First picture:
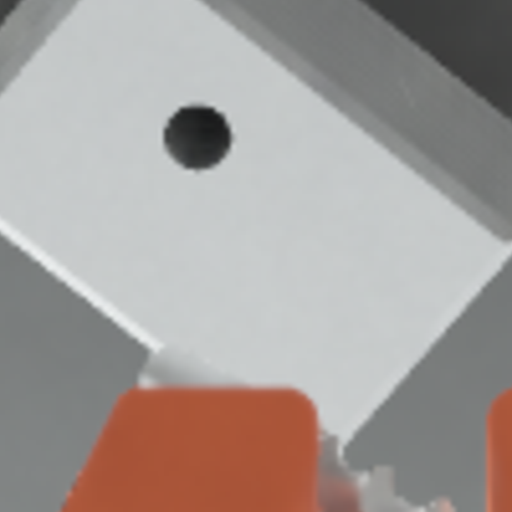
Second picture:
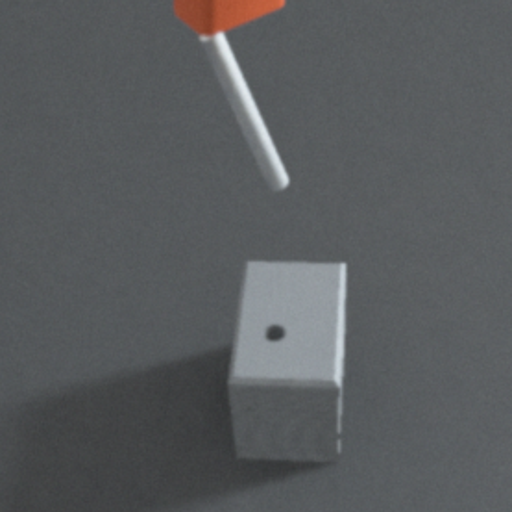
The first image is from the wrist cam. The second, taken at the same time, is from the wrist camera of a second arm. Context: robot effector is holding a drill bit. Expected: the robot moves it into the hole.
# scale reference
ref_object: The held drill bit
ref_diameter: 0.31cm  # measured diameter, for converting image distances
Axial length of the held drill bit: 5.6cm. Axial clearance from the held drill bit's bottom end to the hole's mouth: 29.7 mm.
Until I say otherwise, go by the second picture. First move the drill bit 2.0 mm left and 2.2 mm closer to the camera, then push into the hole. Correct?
No. Swing the drill bit's rear end 19° right and 8° closer to the camera, pivoting on its leading end. Then make that move, and slide it straight in.
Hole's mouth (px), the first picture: (197, 137)
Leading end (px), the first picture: (171, 377)
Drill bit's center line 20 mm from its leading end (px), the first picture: (273, 441)
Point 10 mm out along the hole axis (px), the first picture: (184, 192)
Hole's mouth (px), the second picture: (274, 333)
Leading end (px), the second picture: (279, 185)
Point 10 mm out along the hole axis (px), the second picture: (272, 291)
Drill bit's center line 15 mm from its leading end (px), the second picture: (239, 98)
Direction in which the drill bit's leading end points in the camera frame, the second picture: [0.39, 0.63, 0.68]
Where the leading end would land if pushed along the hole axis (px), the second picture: (285, 322)
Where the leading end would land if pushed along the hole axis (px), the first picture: (212, 187)
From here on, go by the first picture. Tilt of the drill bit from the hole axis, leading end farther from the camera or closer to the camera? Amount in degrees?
16° farther
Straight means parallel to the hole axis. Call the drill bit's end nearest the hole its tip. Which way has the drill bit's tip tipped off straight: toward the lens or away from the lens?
Away from the lens, by 16°.
